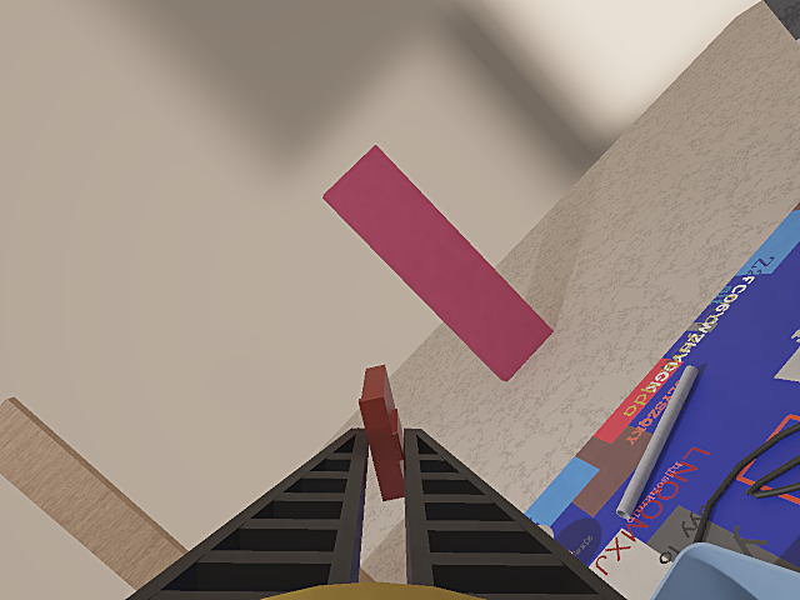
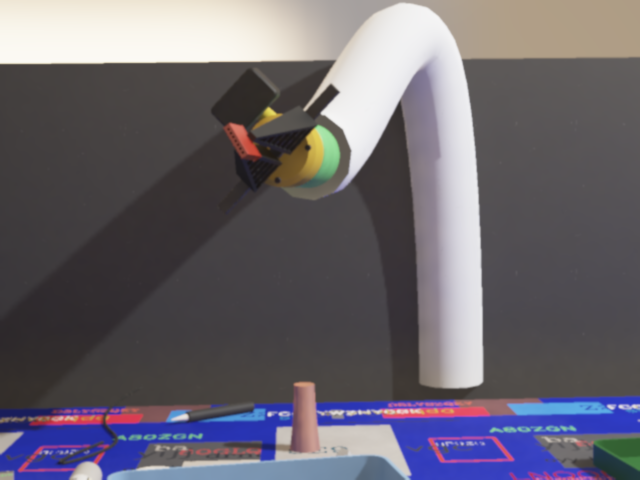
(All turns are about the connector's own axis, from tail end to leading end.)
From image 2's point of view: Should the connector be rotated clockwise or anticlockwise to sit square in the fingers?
anticlockwise
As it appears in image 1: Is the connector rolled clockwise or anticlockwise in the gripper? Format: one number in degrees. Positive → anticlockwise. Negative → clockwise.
13.4
